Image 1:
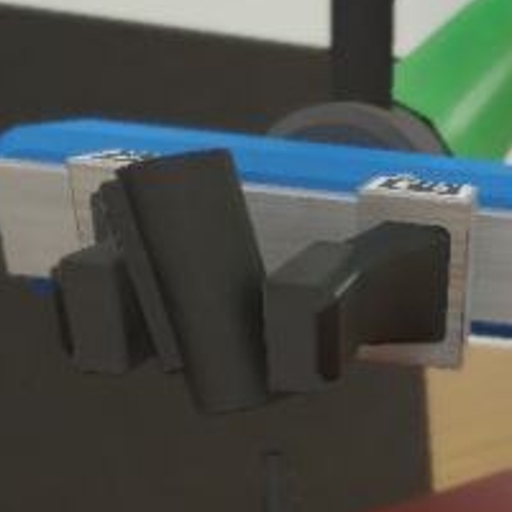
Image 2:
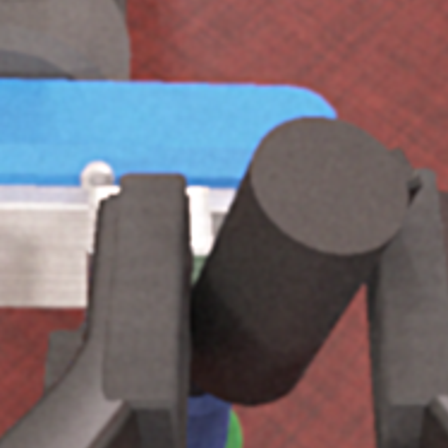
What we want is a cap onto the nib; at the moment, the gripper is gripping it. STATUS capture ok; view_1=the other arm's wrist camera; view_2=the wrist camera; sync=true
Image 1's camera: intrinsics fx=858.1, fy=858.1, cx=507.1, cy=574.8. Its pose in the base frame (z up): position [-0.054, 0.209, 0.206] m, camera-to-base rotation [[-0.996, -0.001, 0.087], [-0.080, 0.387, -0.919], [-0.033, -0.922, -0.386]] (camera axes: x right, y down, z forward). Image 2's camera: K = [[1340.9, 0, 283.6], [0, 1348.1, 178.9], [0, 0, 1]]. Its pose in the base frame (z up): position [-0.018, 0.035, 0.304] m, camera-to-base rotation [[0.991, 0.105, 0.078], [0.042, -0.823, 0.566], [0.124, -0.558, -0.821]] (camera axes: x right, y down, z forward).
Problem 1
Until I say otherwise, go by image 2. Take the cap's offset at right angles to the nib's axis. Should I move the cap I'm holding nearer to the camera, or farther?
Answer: I should move it farther.

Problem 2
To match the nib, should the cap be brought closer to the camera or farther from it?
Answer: Farther

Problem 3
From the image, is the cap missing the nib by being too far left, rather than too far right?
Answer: No

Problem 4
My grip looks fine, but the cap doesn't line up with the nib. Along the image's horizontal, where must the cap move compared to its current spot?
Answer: To the left of it.

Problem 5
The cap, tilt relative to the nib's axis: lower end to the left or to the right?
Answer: left

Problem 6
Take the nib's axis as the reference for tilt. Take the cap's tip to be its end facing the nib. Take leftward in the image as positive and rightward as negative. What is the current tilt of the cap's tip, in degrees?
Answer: 9°

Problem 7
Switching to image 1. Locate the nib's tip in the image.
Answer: (273, 452)

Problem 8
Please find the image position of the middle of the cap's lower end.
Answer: (248, 401)

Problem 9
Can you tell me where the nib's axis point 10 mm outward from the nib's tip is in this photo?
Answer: (262, 375)

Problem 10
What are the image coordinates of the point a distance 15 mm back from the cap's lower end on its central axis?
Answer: (212, 284)

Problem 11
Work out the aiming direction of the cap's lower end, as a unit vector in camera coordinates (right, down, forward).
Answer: [0.19, 0.90, 0.39]

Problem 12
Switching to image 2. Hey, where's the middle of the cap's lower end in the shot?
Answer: (241, 344)

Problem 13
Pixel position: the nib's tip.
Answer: (200, 330)

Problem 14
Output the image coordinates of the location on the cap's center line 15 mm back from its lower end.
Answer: (282, 269)

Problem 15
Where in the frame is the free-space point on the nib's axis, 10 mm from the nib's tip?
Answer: (208, 282)

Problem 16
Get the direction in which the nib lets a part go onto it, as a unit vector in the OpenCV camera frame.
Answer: [-0.12, 0.56, 0.82]

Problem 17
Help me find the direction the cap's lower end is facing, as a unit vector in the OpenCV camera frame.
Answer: [-0.28, 0.55, 0.79]

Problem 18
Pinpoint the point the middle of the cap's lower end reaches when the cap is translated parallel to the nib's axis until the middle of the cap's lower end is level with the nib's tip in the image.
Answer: (236, 370)

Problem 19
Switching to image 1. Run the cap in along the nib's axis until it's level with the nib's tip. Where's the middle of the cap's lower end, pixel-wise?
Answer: (255, 445)
